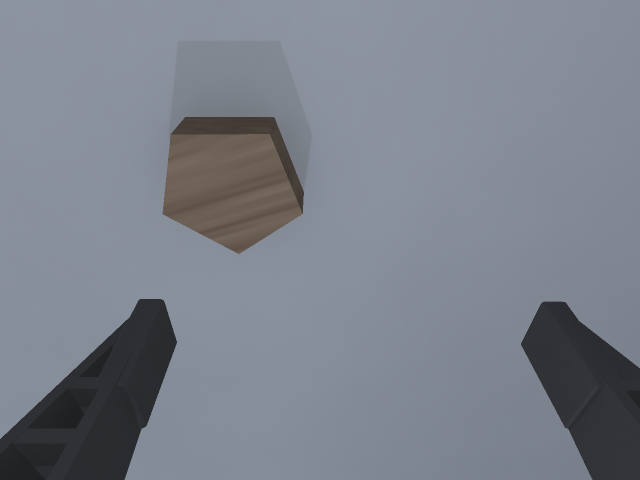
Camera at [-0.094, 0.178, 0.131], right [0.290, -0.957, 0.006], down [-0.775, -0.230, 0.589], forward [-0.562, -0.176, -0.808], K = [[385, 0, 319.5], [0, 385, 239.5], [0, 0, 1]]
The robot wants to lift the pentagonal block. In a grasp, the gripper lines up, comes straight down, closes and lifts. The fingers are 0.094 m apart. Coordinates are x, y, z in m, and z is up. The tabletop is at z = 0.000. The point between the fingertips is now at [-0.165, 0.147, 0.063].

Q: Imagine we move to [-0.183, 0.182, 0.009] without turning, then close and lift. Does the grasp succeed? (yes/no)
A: no

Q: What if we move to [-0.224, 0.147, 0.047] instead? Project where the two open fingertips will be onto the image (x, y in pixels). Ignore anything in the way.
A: [173, 391] and [419, 391]

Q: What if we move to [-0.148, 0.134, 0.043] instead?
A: [246, 239] and [576, 242]

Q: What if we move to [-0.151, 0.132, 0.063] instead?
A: [240, 294] and [618, 296]

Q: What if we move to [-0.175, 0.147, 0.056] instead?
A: [177, 324] and [500, 326]

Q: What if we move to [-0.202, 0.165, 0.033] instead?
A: [138, 315] and [392, 316]

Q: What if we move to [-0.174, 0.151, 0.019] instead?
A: [195, 243] and [452, 245]
